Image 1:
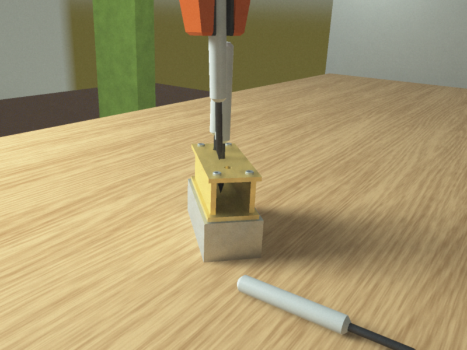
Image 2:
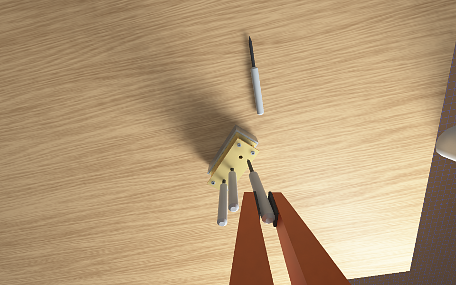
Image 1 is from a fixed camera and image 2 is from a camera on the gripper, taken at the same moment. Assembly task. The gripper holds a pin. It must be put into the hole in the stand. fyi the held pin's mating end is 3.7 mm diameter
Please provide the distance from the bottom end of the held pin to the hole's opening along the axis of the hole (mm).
6.3 mm

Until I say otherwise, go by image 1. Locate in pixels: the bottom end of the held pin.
(219, 159)

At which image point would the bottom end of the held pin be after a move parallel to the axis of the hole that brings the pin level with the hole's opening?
(219, 170)

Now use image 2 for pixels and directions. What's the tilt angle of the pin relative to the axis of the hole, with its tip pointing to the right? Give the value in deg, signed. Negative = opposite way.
-3

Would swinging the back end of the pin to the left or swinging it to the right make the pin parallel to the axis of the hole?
left

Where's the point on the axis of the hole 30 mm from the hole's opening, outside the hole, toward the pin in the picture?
(242, 170)

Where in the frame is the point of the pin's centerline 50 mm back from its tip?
(256, 185)

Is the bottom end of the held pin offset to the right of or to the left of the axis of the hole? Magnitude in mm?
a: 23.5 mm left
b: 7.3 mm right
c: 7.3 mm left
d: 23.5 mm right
b

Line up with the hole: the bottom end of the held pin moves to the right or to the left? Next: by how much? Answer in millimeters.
left, 7.3 mm

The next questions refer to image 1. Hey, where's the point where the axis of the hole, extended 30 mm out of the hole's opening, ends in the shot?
(230, 115)

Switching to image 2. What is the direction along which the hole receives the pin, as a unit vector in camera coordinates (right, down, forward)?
[0.00, -0.35, 0.94]

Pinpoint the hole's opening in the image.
(240, 157)

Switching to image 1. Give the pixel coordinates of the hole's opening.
(228, 167)

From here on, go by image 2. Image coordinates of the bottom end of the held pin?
(247, 159)

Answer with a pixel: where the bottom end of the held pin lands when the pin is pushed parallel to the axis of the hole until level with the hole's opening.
(247, 156)

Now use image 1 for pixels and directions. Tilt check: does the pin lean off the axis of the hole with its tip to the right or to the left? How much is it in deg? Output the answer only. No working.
right, 3°

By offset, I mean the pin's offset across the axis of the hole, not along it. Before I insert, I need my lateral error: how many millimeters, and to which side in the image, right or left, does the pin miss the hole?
5.0 mm, left

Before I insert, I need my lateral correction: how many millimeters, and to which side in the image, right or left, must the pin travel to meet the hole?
5.0 mm, right
